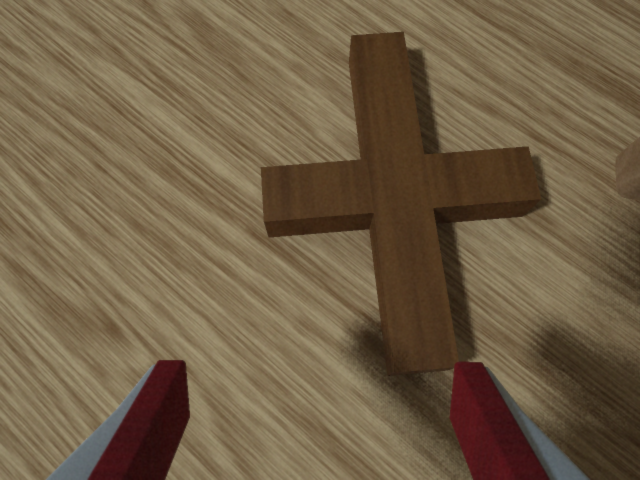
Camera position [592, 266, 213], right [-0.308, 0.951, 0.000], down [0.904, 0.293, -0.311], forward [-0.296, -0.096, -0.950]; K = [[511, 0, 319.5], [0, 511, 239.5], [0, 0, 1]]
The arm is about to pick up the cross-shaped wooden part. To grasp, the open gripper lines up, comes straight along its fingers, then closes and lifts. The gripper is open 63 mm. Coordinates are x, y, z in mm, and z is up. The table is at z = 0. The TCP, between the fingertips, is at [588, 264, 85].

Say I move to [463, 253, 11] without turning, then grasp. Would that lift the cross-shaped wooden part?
Yes.

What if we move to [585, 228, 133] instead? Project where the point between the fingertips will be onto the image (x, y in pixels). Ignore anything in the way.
[108, 287]

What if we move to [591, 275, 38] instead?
[347, 414]
